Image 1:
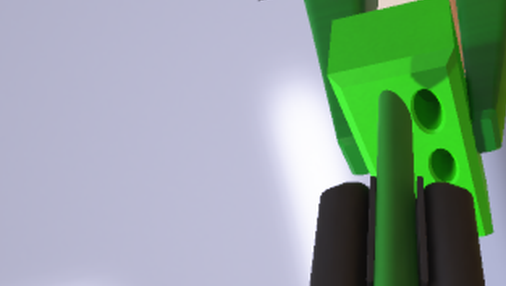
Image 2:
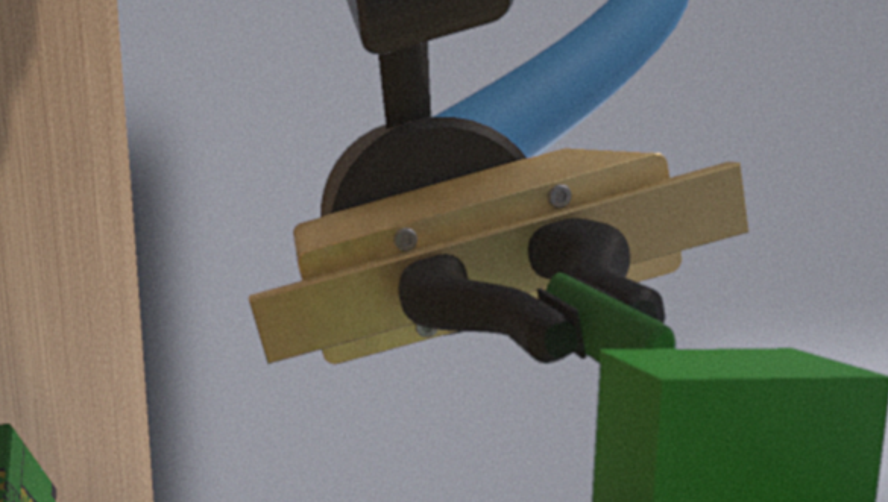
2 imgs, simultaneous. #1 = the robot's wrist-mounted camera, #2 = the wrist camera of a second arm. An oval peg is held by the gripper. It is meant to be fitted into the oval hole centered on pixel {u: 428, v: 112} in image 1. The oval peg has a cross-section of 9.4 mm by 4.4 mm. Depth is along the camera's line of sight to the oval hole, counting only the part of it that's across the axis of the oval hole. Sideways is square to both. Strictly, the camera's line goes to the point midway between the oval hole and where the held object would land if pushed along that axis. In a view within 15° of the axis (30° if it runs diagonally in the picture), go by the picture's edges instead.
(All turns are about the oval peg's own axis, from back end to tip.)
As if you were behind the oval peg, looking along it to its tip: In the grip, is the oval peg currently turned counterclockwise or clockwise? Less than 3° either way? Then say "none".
counterclockwise

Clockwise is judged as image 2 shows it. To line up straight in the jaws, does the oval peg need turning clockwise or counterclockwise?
counterclockwise

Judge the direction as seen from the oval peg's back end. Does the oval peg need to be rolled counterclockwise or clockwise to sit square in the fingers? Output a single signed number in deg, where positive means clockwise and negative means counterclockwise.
22

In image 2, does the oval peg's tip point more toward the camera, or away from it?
toward
